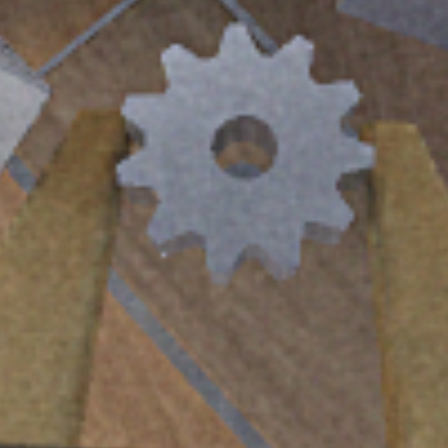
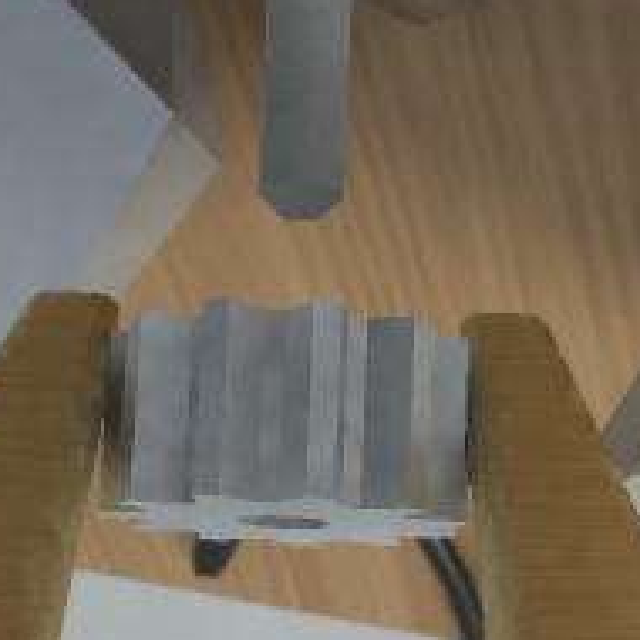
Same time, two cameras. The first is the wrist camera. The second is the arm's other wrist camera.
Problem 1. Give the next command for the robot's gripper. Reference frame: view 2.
It's lined up and straight, so guide it straight on.
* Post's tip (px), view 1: (242, 186)
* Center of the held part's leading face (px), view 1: (243, 170)
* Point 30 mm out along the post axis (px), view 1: (244, 135)
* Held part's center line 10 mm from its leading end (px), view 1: (244, 153)
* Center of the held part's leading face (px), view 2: (293, 343)
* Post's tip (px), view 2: (299, 214)
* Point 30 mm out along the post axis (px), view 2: (280, 610)
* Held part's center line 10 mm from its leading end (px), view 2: (286, 475)
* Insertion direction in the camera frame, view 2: [0.03, -0.97, 0.23]
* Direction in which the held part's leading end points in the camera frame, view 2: [0.03, -0.97, 0.23]
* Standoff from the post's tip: 10 mm
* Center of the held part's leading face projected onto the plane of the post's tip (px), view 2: (299, 214)
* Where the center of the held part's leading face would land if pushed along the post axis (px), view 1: (242, 185)
